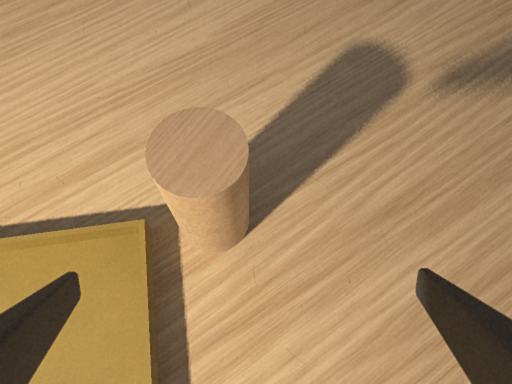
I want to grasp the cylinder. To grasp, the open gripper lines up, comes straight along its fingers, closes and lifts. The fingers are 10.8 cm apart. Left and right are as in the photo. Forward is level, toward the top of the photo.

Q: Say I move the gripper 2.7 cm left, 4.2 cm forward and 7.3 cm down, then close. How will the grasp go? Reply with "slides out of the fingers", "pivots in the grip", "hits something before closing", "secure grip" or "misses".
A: misses
